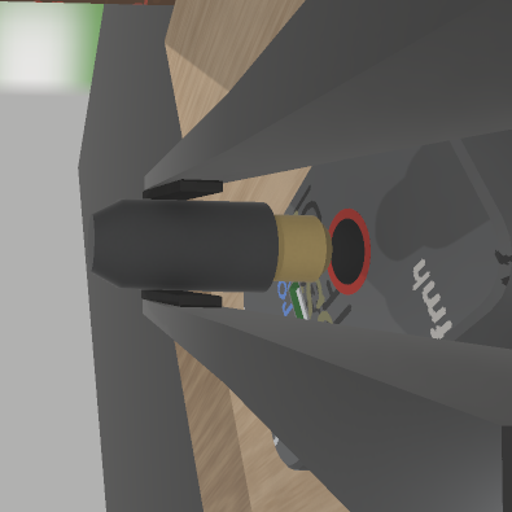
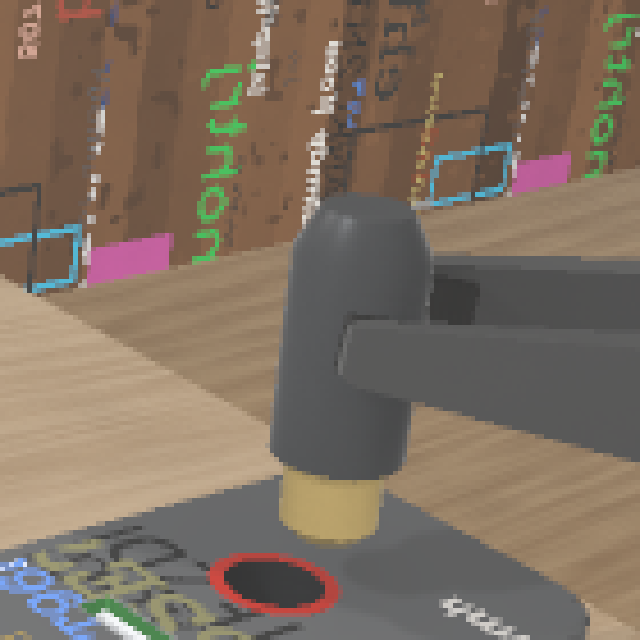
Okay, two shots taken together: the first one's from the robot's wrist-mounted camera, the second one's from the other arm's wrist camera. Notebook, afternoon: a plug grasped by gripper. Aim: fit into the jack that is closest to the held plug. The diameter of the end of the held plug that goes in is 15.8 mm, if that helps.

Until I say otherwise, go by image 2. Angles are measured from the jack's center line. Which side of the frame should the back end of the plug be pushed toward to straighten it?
Right
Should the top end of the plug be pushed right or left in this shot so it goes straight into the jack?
Right.
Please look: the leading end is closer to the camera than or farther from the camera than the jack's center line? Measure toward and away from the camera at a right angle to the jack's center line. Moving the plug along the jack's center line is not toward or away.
Farther
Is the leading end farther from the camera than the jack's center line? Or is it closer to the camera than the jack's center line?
Farther
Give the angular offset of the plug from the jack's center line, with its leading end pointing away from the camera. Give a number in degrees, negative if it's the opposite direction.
0
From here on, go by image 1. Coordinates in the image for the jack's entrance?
(346, 251)
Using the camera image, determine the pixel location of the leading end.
(321, 249)
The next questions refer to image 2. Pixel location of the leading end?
(326, 531)
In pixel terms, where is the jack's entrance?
(274, 583)
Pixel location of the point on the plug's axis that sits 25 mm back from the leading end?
(345, 387)
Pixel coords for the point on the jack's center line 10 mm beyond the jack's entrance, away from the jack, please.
(283, 527)
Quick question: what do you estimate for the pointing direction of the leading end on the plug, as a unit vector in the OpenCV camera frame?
[-0.07, 0.92, 0.40]
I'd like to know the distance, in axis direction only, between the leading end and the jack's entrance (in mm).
9.6
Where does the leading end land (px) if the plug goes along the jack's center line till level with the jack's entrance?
(317, 584)
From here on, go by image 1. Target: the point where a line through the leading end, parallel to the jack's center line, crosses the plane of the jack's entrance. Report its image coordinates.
(362, 250)
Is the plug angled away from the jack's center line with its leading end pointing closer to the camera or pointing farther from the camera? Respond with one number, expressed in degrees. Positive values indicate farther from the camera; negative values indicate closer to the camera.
-2
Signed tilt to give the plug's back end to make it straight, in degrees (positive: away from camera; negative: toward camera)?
-2°
